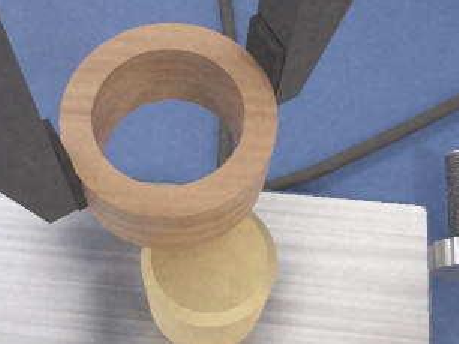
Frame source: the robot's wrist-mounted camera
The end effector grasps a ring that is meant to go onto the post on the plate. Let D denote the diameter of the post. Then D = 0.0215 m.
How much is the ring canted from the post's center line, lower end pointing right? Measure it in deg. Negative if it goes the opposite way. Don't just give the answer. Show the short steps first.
Lower end at [170, 159]
10 mm back along its center line: [168, 131]
If it were straight, that would be at [168, 131]
The difference has a component of 0.0 px left
At about 6.63 px/mm, that's 0.0 / 6.63 = 0.0 mm
Its rear end leans asin(0.0 / 10) = 0° that way
Answer: 0
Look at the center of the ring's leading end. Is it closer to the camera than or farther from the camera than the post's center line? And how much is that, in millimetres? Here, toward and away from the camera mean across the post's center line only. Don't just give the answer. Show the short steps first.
Lower end at [170, 159], post at [209, 256]
Gap along the axis ≈ 0.1 mm
Pushed straight on, it lands at [170, 159]
Its miss has a component of 96.5 px farther from the camera
Scale that way ≈ 5.85 px/mm
Offset = 96.5 / 5.85 = 16.5 mm
Answer: 16.5 mm farther
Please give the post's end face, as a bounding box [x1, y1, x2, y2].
[151, 202, 267, 313]
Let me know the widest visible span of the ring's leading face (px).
191
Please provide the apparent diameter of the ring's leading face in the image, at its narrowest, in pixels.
174
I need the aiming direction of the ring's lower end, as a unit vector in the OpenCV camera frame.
[0.05, 0.35, 0.94]
